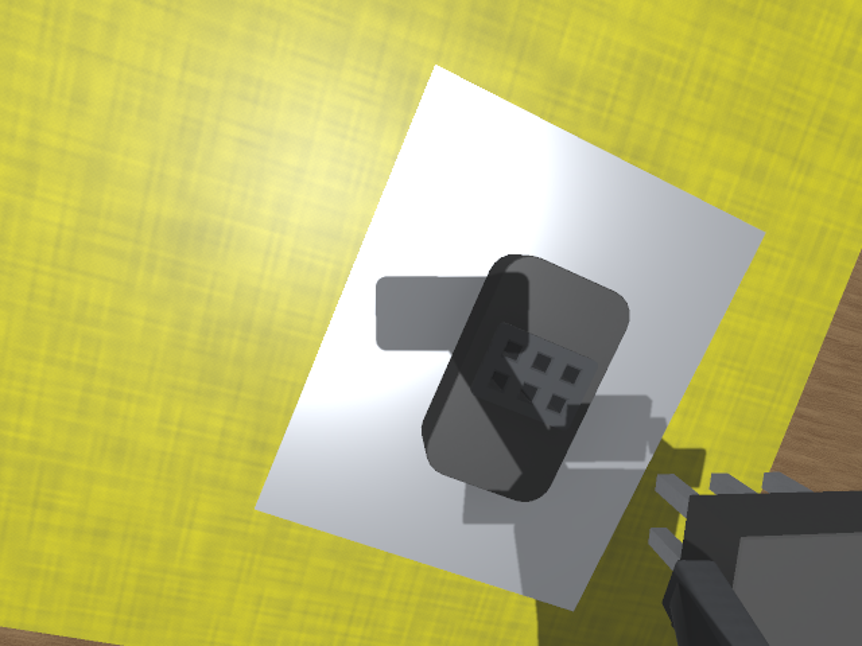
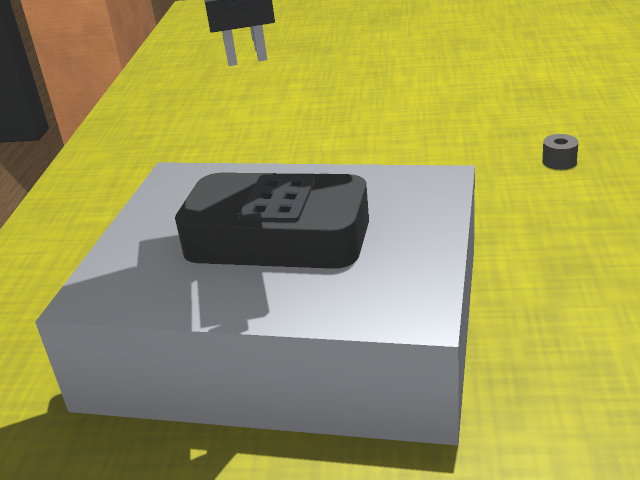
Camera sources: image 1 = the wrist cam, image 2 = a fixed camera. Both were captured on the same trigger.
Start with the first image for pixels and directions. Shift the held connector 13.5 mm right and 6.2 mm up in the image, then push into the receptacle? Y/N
No. That move goes the wrong way. Turn the held connector 21 degrees clockwise, as seen from its rear end. Shift the held connector 13.5 mm left and 6.2 mm up in the image. Then slide it straight in.
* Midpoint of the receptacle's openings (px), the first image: (535, 378)
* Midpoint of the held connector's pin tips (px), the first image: (714, 507)
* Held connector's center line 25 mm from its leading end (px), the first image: (822, 593)
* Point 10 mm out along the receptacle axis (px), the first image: (544, 386)
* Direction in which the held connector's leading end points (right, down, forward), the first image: [-0.12, -0.17, 0.98]
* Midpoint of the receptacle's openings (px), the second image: (278, 195)
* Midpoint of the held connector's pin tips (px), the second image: (245, 51)
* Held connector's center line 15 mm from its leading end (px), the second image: (239, 15)
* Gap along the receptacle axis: 77.0 mm
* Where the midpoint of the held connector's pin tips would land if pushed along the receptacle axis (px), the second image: (269, 211)
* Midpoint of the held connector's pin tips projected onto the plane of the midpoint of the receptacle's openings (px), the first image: (570, 393)
